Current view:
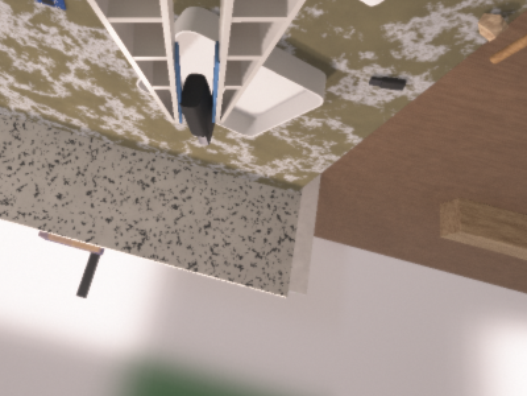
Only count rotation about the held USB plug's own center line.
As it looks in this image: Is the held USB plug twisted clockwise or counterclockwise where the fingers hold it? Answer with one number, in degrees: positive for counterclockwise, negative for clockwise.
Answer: -14
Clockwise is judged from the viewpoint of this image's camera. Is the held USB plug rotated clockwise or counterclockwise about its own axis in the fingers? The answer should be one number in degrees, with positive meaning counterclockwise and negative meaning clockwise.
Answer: -14
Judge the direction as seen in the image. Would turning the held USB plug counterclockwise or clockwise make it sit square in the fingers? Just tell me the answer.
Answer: counterclockwise
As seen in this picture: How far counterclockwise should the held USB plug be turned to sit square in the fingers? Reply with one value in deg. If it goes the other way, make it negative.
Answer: +14
